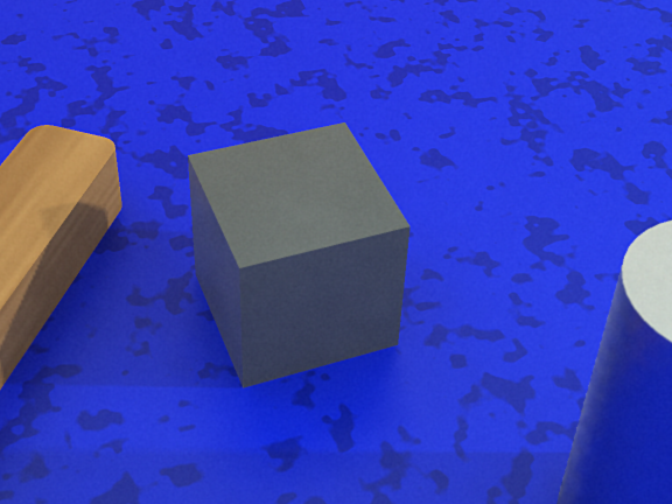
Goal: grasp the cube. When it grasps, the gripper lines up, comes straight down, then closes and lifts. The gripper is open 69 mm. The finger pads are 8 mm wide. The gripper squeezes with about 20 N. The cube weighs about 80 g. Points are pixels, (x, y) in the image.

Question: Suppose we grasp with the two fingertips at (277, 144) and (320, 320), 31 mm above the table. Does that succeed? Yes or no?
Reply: Yes
